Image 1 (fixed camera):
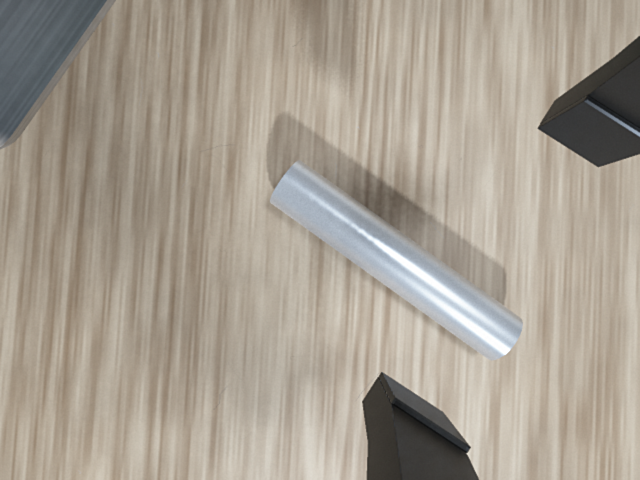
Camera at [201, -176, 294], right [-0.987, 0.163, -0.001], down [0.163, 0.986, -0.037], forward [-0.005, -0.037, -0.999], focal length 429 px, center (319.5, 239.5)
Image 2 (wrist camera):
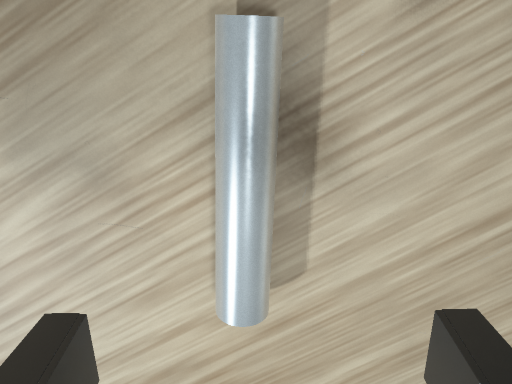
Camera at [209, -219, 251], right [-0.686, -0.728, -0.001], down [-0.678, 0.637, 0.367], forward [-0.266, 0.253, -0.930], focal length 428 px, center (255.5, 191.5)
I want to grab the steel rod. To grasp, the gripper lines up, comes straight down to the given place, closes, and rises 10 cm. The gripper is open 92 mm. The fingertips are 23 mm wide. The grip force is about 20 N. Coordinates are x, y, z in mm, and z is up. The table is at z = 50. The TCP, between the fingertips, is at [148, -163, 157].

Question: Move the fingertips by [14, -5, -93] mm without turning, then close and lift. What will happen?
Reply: It's held firmly, and lifts cleanly.

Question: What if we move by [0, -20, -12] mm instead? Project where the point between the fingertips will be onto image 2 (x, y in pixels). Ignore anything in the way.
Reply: [311, 278]

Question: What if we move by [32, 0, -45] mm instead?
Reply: [198, 203]

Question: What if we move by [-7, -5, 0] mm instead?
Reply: [291, 349]
